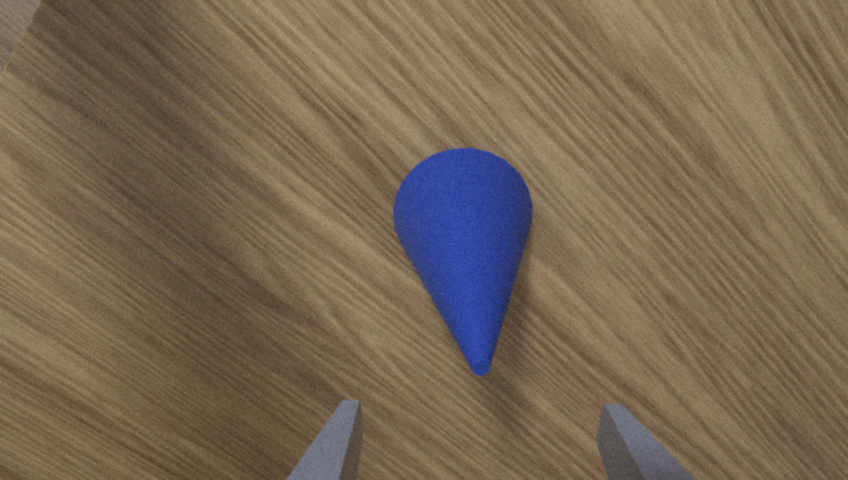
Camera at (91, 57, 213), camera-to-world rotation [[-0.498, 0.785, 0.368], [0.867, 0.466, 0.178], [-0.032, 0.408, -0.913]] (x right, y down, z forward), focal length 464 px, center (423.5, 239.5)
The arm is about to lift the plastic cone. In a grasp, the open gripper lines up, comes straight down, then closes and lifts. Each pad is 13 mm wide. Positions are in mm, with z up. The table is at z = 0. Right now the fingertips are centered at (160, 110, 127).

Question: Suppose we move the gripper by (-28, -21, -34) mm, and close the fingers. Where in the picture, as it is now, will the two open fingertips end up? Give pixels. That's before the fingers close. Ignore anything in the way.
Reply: (360, 232) and (567, 233)

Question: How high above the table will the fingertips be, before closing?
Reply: 93 mm

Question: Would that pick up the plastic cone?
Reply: No.

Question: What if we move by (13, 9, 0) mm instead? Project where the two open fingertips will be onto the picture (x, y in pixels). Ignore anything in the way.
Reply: (369, 463) and (594, 467)

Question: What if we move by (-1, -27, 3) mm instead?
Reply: (256, 375) and (509, 379)

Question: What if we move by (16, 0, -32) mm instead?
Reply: (355, 373) and (535, 375)

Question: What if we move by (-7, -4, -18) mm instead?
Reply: (369, 345) and (582, 347)

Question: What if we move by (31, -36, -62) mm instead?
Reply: (266, 307) and (418, 309)

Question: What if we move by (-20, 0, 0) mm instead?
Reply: (400, 361) and (655, 364)

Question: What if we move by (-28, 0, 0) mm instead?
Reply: (417, 337) and (680, 340)

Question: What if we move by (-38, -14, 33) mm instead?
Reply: (357, 381) and (763, 386)
